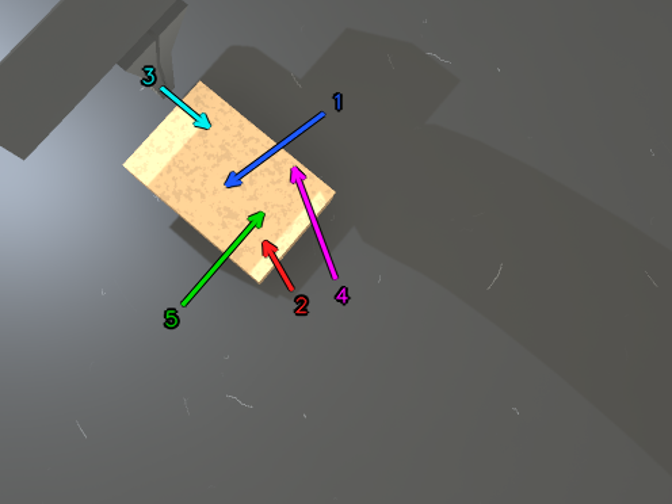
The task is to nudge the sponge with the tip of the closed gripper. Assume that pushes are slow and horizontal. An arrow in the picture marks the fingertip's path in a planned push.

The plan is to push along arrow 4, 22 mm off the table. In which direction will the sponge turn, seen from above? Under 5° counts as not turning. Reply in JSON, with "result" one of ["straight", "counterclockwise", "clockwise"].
{"result": "counterclockwise"}
